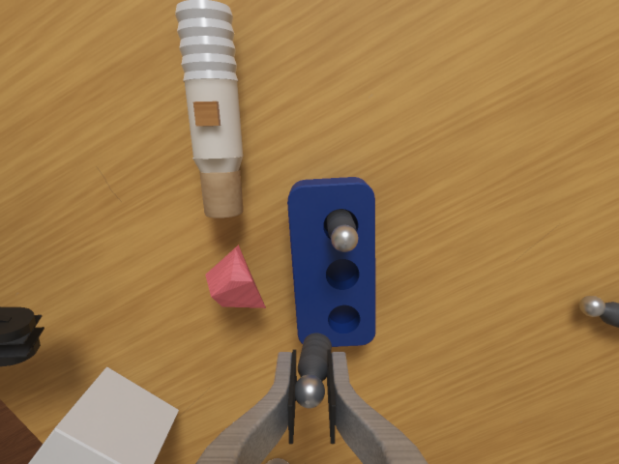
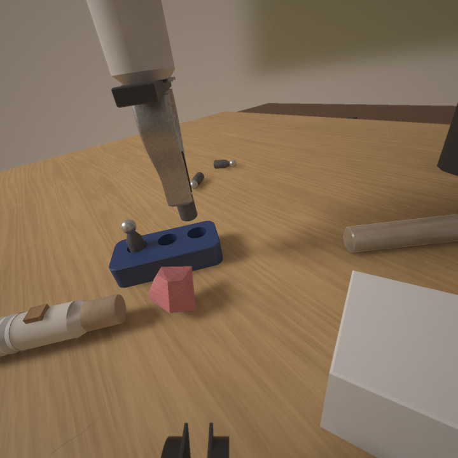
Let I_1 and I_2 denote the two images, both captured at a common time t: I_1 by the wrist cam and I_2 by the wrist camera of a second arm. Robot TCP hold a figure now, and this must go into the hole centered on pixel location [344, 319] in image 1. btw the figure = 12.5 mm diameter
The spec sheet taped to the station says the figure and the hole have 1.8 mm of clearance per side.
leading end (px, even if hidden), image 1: [317, 345]
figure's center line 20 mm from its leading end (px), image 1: [312, 375]
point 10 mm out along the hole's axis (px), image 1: [345, 330]
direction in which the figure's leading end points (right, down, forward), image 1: [0.12, -0.28, 0.95]
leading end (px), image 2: [189, 216]
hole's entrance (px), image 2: [196, 232]
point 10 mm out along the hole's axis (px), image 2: [194, 222]
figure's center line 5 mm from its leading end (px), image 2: [187, 210]
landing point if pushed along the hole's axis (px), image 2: [196, 242]
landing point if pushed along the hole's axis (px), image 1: [316, 317]

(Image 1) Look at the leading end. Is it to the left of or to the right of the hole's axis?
left

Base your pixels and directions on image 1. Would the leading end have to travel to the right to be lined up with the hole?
yes

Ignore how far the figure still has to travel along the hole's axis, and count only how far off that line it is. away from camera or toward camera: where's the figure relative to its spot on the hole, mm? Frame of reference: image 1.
toward camera, 3 mm

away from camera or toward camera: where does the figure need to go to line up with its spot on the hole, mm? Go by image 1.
away from camera, 3 mm

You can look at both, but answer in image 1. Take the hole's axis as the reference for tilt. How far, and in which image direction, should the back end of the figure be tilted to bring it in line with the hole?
7° to the right
